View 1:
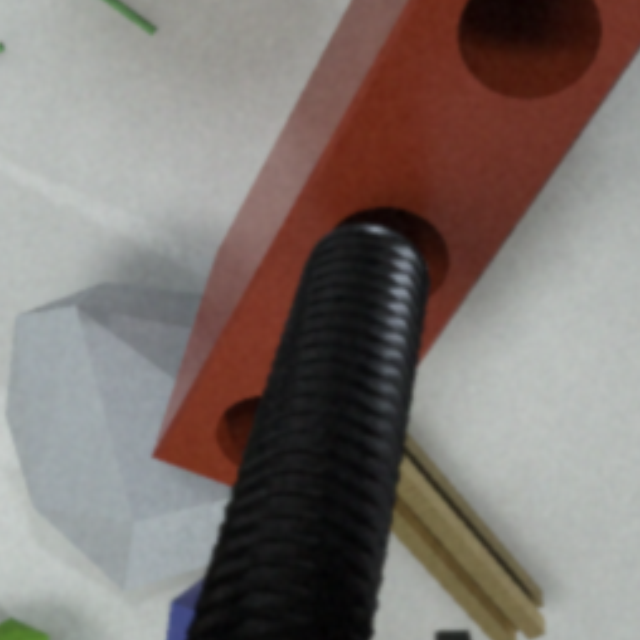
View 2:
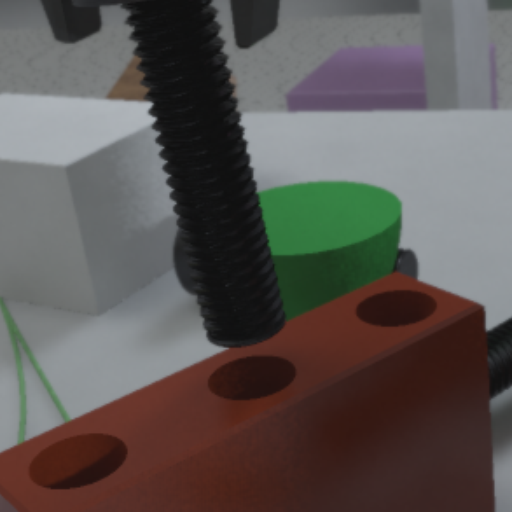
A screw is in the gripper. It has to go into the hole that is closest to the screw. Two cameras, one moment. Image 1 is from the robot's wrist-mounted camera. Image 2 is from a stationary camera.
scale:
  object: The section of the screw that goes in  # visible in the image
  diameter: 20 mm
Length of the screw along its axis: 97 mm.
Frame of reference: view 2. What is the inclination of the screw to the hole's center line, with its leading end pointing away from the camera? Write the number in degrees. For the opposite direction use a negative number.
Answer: -2
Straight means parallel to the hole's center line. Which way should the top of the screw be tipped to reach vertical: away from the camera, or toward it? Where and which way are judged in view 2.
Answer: toward
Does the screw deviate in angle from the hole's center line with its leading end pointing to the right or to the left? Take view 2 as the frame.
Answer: right
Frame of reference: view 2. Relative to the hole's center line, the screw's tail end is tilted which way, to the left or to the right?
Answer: left
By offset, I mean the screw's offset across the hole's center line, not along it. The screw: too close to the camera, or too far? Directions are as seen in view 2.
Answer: Too far
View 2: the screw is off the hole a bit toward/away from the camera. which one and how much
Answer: away, 5.1 mm
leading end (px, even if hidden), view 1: (368, 273)
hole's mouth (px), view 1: (385, 260)
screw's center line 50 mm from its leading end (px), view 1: (307, 526)
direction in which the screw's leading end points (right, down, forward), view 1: [0.08, -0.53, 0.84]
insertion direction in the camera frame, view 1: [0.01, -0.53, 0.85]
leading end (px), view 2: (246, 329)
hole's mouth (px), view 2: (252, 376)
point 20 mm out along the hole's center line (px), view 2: (239, 301)
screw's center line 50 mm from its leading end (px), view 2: (197, 125)
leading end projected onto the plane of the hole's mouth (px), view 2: (252, 366)
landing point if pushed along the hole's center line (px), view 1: (372, 236)
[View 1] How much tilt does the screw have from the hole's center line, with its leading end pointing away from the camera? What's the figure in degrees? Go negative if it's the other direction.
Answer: -1
